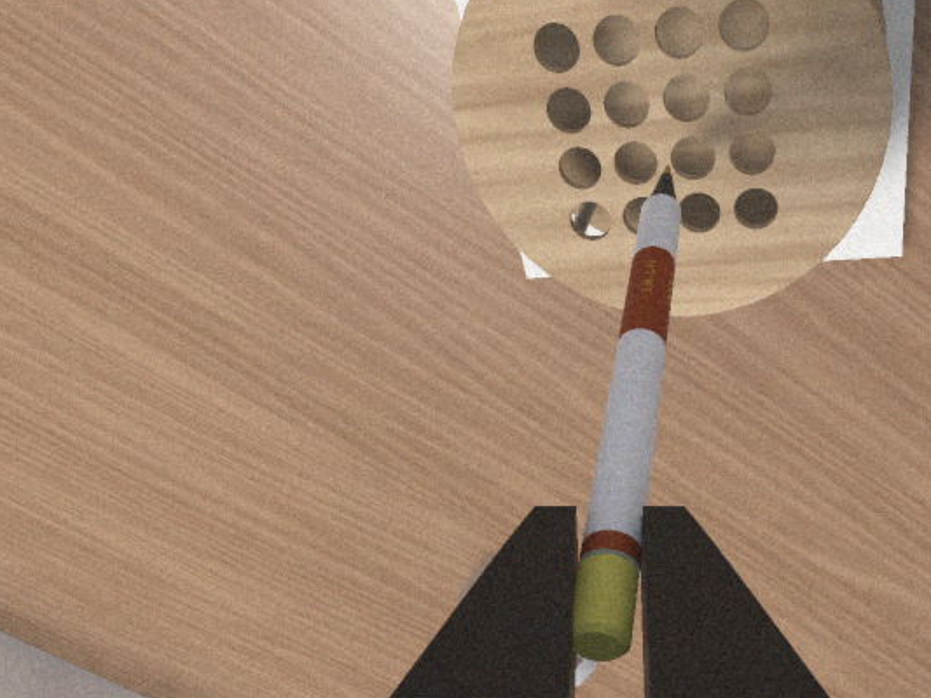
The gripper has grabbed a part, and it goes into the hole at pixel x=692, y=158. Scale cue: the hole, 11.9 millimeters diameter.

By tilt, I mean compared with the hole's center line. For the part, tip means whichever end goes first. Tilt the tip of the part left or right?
Right
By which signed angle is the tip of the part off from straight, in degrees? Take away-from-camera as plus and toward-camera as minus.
-2°
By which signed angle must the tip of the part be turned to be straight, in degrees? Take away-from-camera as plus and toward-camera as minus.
+2°
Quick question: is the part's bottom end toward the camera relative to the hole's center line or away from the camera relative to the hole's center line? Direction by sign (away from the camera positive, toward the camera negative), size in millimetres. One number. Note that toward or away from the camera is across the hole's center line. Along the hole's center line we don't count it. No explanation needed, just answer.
-0.7
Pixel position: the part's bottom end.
(668, 166)
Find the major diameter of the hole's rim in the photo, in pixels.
45 px
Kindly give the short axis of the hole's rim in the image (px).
44 px
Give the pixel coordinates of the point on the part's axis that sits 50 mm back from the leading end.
(651, 278)
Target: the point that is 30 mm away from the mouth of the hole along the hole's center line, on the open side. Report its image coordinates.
(678, 210)
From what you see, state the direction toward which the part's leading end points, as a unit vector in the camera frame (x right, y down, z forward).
[0.12, -0.72, 0.68]
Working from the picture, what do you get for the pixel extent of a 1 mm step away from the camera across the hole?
3.7
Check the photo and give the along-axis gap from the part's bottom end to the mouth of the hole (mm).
10.9 mm
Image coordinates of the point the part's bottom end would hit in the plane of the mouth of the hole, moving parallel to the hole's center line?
(673, 149)
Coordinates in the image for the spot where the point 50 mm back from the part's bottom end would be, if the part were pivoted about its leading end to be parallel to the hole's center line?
(635, 265)
